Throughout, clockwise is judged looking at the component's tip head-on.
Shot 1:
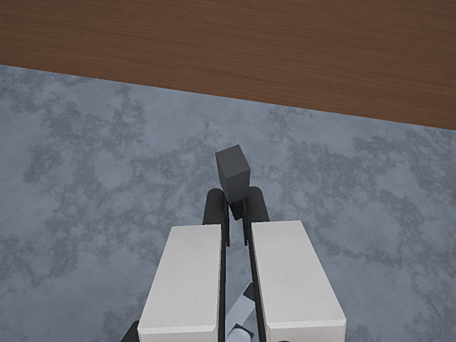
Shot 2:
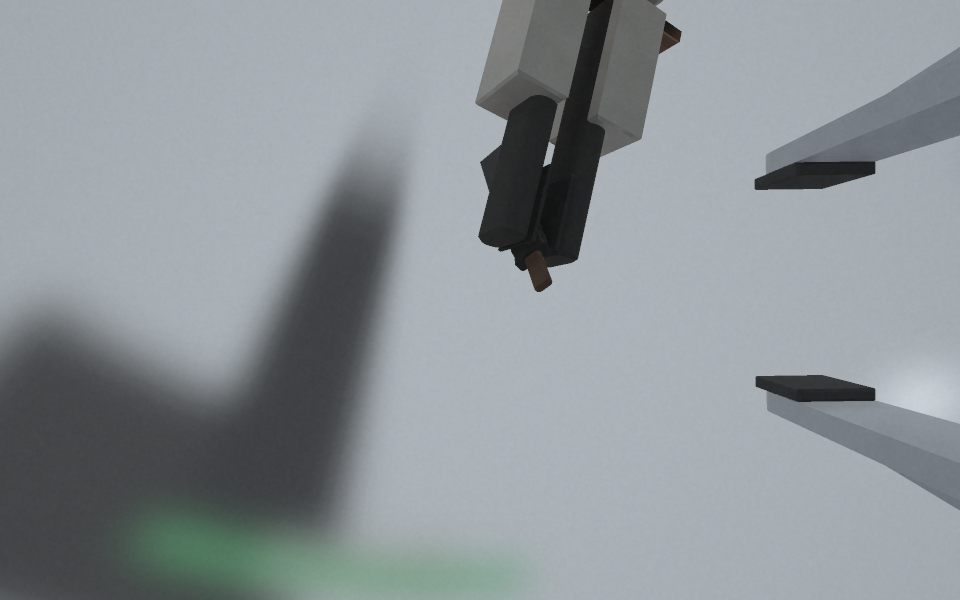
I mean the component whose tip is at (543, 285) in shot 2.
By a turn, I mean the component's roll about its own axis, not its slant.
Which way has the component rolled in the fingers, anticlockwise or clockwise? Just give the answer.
Clockwise
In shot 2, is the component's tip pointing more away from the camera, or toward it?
Toward
